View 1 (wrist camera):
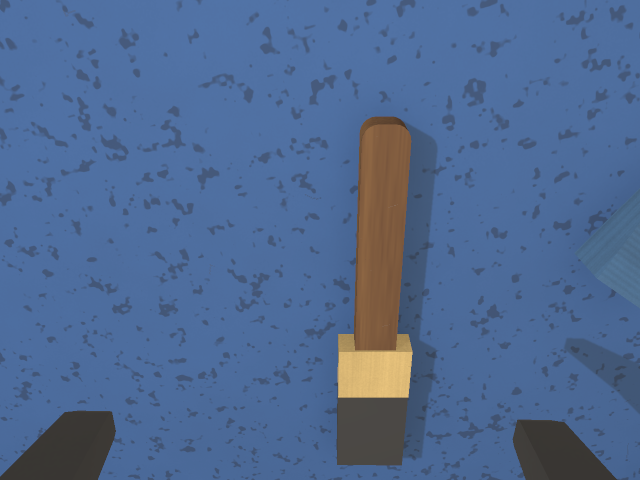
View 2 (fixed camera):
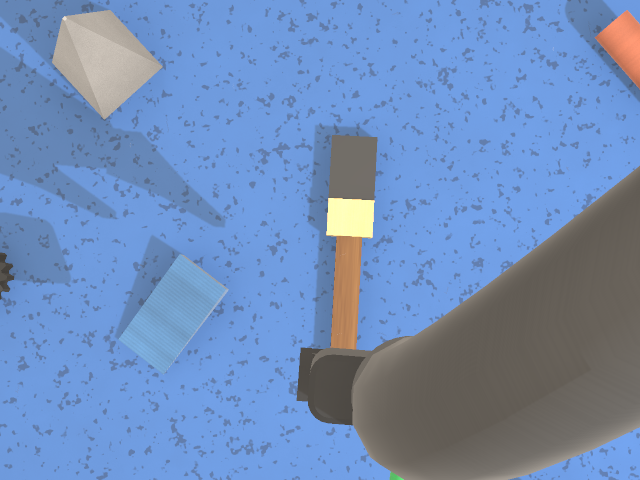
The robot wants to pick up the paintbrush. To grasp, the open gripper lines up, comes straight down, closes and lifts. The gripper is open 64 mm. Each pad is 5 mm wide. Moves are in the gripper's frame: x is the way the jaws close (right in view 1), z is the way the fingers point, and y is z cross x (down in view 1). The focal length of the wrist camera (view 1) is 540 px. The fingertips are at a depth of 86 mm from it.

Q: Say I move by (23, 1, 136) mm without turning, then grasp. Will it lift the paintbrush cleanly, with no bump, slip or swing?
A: Yes

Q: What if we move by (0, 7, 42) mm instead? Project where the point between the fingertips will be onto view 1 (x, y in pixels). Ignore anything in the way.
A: (317, 312)

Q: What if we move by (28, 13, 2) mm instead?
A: (477, 472)
